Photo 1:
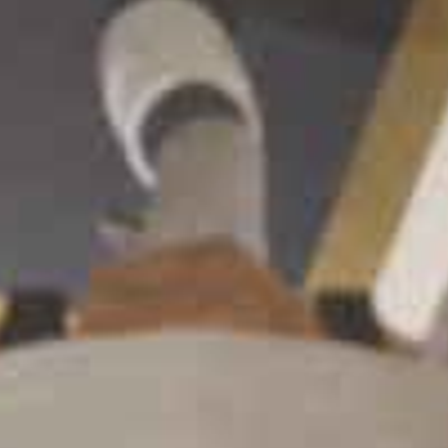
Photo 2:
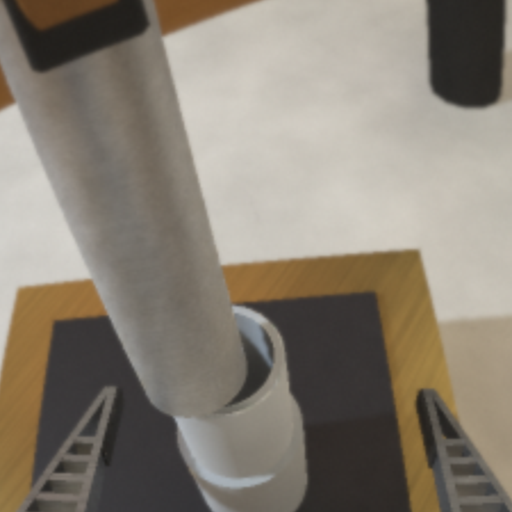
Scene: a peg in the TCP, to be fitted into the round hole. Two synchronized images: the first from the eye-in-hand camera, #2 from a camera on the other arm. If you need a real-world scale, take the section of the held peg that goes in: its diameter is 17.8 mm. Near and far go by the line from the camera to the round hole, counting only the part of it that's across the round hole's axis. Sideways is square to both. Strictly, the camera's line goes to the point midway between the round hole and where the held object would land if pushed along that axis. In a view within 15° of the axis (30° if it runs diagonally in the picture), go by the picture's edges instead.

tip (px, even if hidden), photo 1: (210, 165)
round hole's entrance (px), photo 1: (193, 136)
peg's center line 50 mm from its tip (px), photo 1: (200, 277)
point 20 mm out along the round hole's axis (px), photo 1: (207, 171)
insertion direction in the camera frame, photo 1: [-0.11, -0.36, 0.93]
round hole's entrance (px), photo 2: (219, 357)
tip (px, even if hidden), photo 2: (196, 376)
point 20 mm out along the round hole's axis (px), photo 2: (199, 287)
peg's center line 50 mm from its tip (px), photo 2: (103, 115)
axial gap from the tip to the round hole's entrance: 1 mm
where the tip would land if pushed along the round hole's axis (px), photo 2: (197, 380)
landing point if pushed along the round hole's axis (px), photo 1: (210, 163)
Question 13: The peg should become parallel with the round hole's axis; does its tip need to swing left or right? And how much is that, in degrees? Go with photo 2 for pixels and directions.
left, 1°
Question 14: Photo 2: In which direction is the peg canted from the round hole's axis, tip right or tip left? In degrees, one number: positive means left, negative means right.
-1
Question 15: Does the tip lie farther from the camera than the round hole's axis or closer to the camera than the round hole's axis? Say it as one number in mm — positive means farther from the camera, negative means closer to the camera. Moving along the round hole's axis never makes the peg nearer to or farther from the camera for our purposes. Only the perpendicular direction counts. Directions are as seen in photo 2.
-3
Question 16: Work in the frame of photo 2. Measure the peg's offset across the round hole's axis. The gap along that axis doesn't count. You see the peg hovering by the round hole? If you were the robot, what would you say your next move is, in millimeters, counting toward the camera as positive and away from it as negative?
-3 mm
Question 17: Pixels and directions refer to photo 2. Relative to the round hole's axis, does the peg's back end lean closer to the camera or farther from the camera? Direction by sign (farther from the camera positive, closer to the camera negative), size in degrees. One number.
8
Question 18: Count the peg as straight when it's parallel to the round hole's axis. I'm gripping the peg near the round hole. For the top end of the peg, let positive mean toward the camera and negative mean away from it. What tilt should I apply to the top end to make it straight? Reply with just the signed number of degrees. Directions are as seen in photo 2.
8
